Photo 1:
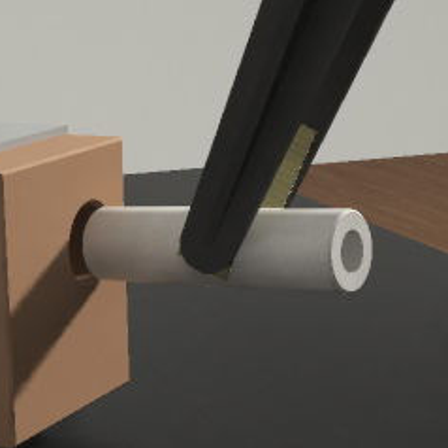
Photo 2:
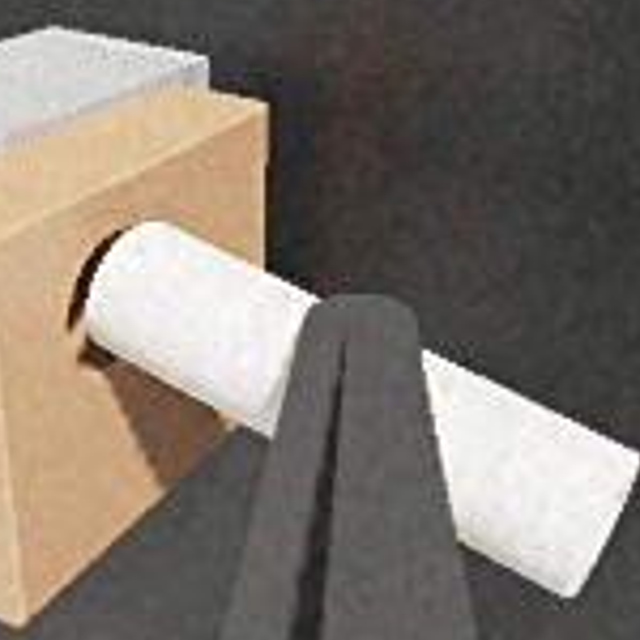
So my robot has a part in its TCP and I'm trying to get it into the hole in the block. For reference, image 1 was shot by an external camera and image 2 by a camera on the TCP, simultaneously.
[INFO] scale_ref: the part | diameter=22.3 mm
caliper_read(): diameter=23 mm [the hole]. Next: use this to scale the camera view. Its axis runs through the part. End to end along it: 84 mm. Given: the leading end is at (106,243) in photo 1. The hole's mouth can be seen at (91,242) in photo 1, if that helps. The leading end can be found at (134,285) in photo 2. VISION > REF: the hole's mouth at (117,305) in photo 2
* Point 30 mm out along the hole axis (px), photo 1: (180,250)
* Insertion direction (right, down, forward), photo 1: [-0.84, -0.08, 0.54]
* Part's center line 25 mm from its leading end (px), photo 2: (260,349)
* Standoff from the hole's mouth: 3 mm
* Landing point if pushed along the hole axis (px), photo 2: (119,280)
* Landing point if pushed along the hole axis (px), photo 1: (98,242)

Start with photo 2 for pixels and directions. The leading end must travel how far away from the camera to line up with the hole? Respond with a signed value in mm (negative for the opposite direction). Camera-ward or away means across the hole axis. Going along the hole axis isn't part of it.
1

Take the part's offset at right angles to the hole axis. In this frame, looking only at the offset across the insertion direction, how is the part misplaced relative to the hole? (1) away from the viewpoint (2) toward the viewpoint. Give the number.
2

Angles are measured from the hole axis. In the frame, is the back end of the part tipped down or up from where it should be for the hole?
down

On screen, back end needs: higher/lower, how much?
Higher, 10°

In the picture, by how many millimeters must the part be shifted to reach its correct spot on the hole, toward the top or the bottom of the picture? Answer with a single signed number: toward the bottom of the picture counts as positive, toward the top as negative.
+4 mm

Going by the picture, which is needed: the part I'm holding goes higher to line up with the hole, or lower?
lower
